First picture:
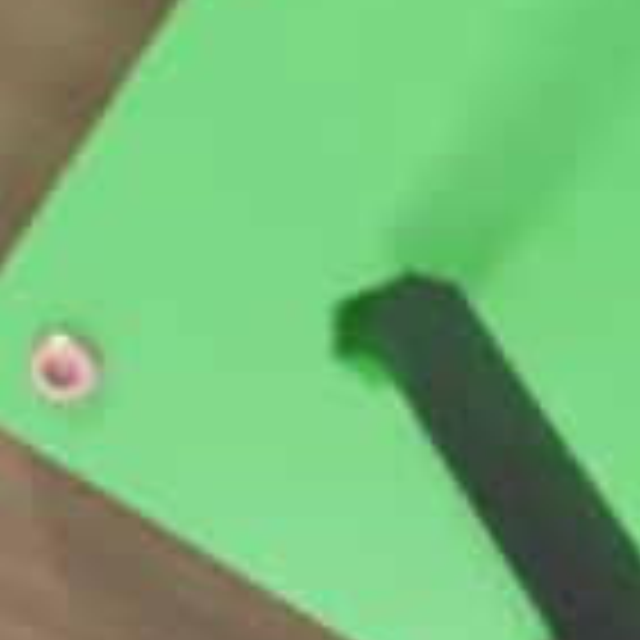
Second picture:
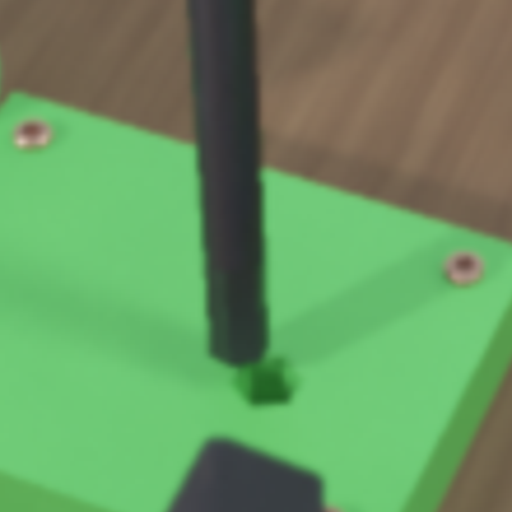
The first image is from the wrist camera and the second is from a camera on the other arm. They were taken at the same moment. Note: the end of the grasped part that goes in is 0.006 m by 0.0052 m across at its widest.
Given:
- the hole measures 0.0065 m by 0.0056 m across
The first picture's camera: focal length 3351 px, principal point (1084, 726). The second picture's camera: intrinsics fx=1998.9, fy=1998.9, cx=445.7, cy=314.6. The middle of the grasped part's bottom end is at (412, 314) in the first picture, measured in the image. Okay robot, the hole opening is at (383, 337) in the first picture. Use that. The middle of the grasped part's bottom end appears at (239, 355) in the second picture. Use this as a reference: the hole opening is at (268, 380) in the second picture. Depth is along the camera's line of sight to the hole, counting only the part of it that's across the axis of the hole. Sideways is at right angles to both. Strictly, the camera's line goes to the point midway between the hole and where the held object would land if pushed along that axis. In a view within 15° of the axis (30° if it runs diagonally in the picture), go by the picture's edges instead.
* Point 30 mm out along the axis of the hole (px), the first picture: (311, 569)
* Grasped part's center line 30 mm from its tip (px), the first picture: (579, 567)
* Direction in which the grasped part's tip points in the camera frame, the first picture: [-0.42, -0.51, 0.75]
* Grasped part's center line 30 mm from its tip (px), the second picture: (223, 49)
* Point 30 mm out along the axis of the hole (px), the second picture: (251, 149)
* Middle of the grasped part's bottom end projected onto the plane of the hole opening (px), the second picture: (240, 368)
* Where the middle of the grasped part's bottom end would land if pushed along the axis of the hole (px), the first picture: (416, 301)
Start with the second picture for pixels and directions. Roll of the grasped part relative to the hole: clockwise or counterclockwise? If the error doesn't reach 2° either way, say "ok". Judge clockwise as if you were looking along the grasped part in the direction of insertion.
Counterclockwise
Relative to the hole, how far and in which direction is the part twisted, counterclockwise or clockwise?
It's twisted 10° counterclockwise.
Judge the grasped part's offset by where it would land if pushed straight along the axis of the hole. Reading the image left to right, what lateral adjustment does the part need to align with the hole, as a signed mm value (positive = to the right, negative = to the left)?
+2 mm
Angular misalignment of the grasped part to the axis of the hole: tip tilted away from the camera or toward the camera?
Toward
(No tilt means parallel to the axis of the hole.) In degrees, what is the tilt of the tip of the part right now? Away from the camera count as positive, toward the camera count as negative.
-22°
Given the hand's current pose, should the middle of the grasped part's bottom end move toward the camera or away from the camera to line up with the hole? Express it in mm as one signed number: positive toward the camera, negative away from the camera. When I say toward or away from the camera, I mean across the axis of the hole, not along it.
2
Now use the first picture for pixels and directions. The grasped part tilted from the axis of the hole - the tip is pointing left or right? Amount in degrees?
Left, 22°
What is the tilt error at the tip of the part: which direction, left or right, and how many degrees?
Left, 22°
